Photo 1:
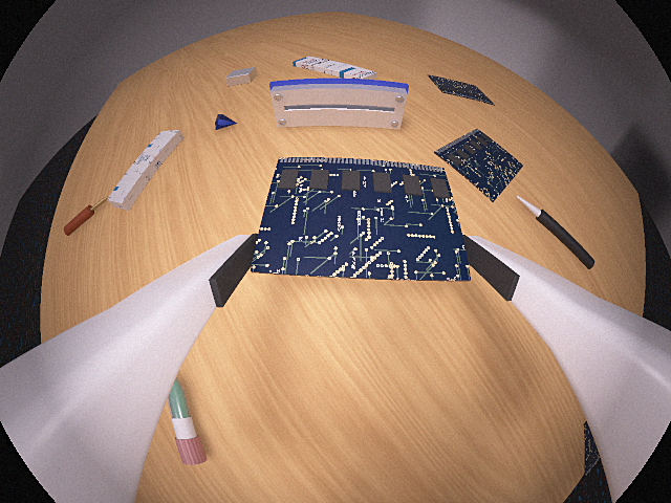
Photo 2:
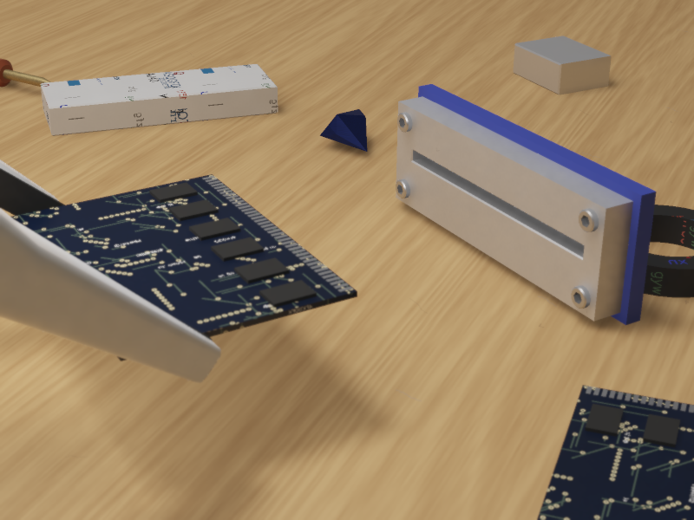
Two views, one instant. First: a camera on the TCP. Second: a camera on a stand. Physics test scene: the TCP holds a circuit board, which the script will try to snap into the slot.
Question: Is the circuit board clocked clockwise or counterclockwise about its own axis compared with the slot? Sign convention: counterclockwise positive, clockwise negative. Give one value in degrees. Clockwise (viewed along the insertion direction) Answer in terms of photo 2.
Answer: 0

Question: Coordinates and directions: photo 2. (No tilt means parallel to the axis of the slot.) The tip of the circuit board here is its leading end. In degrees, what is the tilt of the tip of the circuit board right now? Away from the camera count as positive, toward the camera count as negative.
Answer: -2°

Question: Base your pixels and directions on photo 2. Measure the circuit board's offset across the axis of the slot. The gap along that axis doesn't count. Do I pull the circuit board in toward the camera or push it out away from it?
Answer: Push it out away from the camera, 17.6 mm.

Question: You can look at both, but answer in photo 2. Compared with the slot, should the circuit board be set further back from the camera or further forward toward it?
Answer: Further back
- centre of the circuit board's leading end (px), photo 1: (363, 160)
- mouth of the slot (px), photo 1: (339, 106)
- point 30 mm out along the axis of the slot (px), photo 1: (339, 126)
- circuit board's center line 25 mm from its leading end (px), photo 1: (364, 198)
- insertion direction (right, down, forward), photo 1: [0.02, -0.90, 0.44]
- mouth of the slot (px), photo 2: (490, 199)
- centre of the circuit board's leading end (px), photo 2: (278, 229)
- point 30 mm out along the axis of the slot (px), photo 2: (409, 220)
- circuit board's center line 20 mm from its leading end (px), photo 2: (209, 245)
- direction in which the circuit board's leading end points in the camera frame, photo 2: [0.87, -0.22, 0.45]
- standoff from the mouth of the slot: 81.0 mm
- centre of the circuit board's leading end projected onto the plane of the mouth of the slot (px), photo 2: (518, 171)
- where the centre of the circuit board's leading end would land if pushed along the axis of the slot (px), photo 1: (356, 92)
